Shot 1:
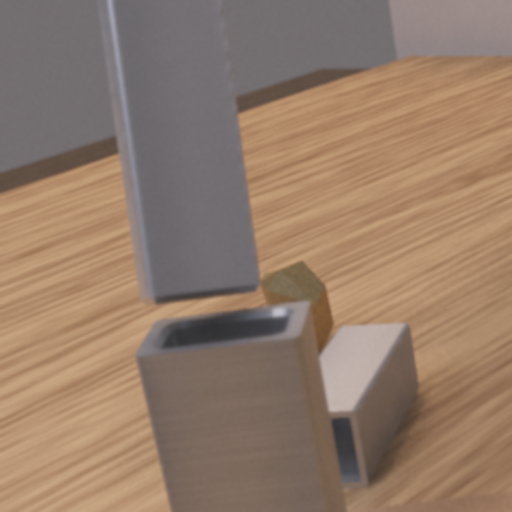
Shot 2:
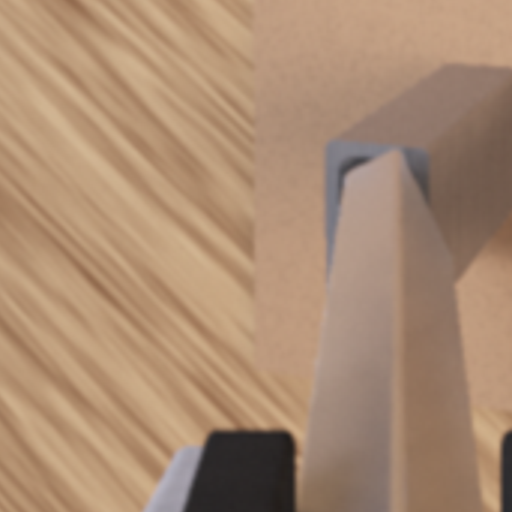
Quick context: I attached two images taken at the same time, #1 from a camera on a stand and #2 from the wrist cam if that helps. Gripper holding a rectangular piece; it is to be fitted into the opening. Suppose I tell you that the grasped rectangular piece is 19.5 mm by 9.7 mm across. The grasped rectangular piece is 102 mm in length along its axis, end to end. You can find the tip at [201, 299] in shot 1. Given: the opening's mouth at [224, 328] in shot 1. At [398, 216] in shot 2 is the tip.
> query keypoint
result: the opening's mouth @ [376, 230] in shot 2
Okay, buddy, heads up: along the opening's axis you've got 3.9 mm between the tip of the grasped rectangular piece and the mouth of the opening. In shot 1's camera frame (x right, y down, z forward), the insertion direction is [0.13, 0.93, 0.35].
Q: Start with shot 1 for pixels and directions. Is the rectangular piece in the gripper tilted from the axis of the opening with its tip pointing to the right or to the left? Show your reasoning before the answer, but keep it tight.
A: Tip at [201, 299]
30 mm back along its center line: [177, 123]
If it were straight, that would be at [165, 126]
The difference has a component of 11.6 px to the right
At about 6.1 px/mm, that's 11.6 / 6.1 = 1.9 mm
Its tail end leans asin(1.9 / 30) = 4° that way, so its tip points to the left
Answer: left
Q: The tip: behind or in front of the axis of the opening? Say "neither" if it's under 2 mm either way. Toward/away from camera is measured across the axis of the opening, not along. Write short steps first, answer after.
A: Shot 1: tip at [201, 299], opening at [224, 328]
Shot 2: tip at [398, 216], opening at [376, 230]
Let g be the gap along the axis, d the offset away from shot 1's camera, and s the offset to the right in shot 1
s ≈ -2.8 mm
In shot 1 it looks 5.6 mm out along the axis: 0.95 g + 0.32 d = 5.6
In shot 2 it looks -3.9 mm out along the axis: 0.46 g - 0.76 d + 0.46 s = -3.9
Solving: g = 3.9 mm, d = 5.8 mm
Answer: behind
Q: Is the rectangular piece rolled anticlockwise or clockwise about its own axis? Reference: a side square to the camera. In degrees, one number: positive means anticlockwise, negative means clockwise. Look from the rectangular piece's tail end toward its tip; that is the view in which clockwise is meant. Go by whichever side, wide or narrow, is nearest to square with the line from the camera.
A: +12
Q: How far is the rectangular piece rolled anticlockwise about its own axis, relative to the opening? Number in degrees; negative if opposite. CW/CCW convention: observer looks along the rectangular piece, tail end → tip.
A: +26
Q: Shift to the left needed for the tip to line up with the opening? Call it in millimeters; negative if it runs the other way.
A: -2.8
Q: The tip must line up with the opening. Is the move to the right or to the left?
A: right
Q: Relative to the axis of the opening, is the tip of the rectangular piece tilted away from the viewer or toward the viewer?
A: toward
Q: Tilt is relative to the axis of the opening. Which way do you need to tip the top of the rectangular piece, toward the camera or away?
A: toward
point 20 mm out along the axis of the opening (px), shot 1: [201, 213]
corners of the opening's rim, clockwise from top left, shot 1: [170, 323], [290, 309], [282, 332], [156, 347]
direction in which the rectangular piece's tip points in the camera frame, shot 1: [0.14, 0.99, 0.02]
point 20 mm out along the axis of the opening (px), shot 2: [328, 276]
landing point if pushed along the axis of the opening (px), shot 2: [406, 208]
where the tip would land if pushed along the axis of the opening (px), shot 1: [206, 320]
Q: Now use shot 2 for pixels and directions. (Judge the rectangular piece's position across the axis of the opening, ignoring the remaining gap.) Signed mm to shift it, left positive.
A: 5.0 mm
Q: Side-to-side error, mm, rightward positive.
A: 5.0 mm
